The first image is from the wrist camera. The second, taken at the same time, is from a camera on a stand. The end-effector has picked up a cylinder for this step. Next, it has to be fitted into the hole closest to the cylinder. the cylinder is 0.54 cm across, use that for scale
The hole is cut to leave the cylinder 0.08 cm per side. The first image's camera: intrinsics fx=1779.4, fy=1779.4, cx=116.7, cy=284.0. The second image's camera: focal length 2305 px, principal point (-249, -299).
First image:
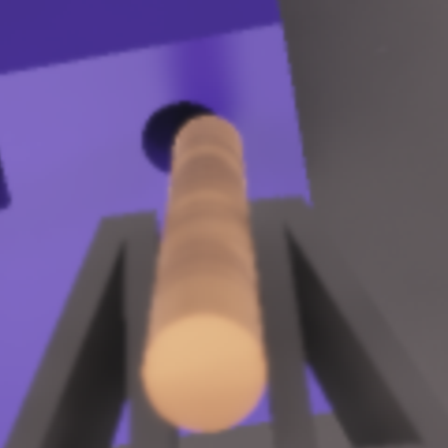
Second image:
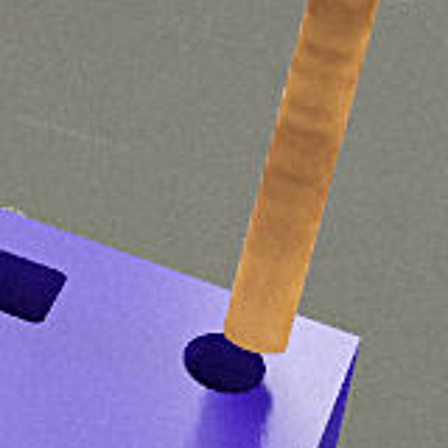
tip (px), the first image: (208, 149)
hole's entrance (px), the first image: (183, 139)
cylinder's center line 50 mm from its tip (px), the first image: (205, 296)
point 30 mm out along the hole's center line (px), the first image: (197, 343)
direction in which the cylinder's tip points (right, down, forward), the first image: [0.05, -0.23, 0.97]
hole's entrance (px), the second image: (224, 363)
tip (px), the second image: (254, 337)
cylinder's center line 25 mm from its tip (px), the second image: (326, 61)
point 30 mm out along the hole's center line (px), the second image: (275, 83)
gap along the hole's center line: 0.0035 m
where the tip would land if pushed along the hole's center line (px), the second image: (248, 367)
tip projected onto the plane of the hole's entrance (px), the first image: (206, 129)

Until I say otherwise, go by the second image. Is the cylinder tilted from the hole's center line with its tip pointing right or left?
left

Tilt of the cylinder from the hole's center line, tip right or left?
left

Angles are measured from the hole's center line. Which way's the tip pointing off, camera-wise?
Toward the camera.

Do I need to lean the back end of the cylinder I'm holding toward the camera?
Yes.
